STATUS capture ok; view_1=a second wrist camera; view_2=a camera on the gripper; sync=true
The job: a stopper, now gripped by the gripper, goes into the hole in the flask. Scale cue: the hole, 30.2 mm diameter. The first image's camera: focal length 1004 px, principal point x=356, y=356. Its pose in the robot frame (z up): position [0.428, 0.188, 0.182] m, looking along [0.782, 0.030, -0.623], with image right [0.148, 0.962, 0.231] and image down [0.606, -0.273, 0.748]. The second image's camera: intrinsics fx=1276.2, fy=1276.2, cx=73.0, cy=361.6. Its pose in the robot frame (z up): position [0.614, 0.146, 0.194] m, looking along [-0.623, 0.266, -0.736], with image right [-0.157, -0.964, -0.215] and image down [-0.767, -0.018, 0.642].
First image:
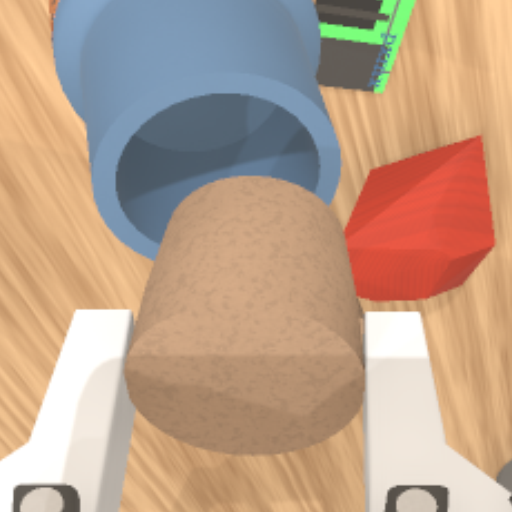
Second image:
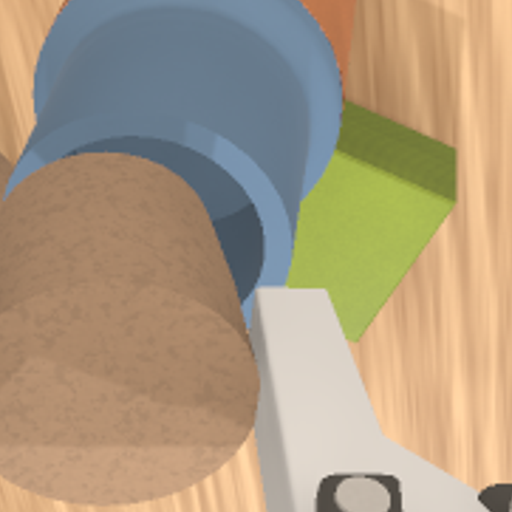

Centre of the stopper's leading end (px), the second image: x=101, y=247
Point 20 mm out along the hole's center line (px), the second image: x=112, y=343
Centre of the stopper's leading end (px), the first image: x=256, y=245
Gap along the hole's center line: 9.4 mm
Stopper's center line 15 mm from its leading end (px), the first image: x=251, y=321
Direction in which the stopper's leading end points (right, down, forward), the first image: [-0.01, -0.76, 0.65]
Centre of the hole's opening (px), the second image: x=143, y=242
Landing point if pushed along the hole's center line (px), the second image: x=116, y=203
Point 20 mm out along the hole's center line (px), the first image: x=241, y=274
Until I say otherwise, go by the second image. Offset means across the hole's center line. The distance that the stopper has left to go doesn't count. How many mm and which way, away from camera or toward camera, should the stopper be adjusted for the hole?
4.3 mm away from the camera.
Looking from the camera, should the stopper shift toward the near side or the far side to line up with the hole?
Far side
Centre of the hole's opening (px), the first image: x=220, y=180
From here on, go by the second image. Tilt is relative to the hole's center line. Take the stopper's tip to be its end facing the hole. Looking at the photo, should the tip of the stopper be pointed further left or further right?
It should be pointed further right.
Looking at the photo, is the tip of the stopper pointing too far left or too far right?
It's pointing too far left.
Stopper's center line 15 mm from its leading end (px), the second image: x=104, y=329
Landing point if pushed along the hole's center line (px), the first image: x=246, y=203
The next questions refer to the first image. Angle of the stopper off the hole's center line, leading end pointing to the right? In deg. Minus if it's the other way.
13
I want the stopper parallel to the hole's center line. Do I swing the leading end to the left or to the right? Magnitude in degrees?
13 degrees left
